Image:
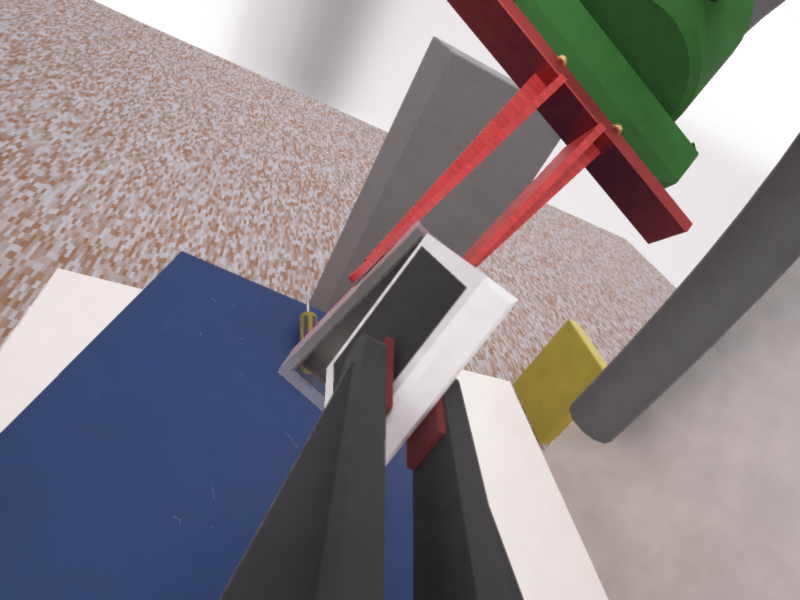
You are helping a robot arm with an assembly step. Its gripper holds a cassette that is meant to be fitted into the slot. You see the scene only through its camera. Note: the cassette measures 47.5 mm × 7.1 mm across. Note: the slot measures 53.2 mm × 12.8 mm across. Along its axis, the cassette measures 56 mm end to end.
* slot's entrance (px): (372, 322)
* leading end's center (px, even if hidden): (385, 308)
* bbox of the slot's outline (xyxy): [293, 239, 453, 399]
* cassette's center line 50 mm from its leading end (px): (411, 384)
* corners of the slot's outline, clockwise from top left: (421, 239), (453, 271), (326, 399), (293, 371)
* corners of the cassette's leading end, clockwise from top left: (427, 238), (440, 248), (346, 373), (332, 365)
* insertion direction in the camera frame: [-0.03, -0.18, 0.98]
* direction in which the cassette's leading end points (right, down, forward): [-0.12, -0.26, 0.96]
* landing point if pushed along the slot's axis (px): (385, 306)

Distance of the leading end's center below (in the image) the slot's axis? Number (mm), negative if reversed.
-4.5

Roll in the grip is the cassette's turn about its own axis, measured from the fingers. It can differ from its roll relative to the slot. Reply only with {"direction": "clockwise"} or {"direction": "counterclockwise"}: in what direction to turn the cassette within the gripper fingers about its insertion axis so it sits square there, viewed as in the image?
{"direction": "counterclockwise"}

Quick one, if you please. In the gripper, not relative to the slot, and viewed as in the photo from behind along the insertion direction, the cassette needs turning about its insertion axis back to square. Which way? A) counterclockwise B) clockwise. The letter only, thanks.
A

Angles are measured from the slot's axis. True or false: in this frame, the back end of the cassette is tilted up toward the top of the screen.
False

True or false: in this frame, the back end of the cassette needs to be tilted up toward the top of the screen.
True

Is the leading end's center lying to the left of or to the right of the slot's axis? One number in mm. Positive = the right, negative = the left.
3.8

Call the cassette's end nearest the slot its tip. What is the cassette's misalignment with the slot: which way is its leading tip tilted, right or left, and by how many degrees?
Left, 6 degrees

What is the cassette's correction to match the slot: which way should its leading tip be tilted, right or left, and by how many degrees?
Right, 6 degrees

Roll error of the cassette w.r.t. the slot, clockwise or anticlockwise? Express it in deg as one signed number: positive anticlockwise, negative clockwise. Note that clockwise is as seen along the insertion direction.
8

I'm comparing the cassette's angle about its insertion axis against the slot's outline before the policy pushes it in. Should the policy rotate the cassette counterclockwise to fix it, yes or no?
No.
